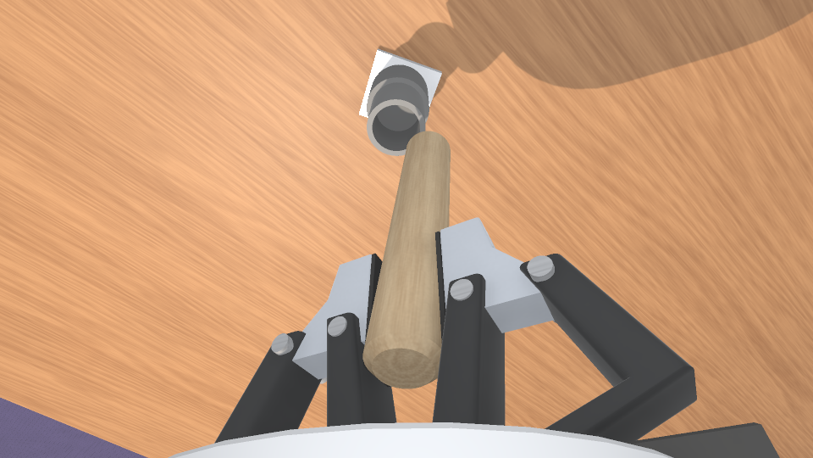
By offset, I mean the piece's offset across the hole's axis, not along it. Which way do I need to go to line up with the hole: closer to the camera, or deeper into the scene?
Closer to the camera.
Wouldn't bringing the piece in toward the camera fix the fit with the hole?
Yes
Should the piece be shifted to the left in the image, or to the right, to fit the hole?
It should be shifted to the left.
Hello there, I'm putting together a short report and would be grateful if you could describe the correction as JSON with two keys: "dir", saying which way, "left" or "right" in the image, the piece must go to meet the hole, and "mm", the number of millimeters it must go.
{"dir": "left", "mm": 11.9}
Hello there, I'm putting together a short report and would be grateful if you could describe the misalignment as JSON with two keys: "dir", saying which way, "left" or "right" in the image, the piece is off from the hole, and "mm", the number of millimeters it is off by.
{"dir": "right", "mm": 11.9}
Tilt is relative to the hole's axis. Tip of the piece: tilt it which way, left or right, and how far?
4.4° to the left
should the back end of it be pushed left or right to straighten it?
right
